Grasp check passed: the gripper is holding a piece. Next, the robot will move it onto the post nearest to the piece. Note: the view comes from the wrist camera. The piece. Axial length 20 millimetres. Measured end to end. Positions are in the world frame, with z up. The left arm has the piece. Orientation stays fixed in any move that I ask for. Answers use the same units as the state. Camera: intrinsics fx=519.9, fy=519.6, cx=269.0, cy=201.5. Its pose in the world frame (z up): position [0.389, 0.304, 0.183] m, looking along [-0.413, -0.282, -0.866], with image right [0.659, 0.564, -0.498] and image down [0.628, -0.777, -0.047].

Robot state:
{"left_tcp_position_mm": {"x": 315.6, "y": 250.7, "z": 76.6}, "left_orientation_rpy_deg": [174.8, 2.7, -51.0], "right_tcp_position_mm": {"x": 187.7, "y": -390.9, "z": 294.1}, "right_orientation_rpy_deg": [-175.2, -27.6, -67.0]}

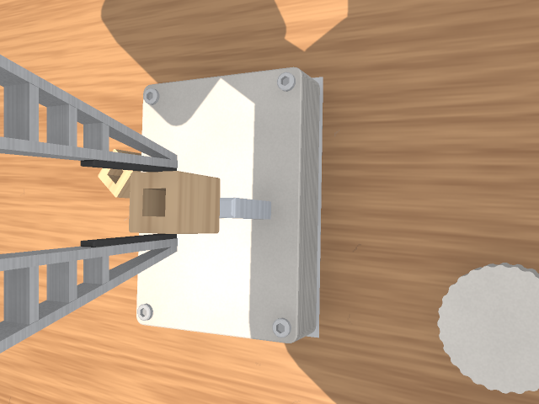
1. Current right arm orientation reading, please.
[-175.2, -27.6, -67.0]

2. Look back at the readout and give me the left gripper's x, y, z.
{"x": 315.6, "y": 250.7, "z": 76.6}

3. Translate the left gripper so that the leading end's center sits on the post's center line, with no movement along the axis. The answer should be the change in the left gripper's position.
{"x": 0.2, "y": 0.2, "z": 0.0}
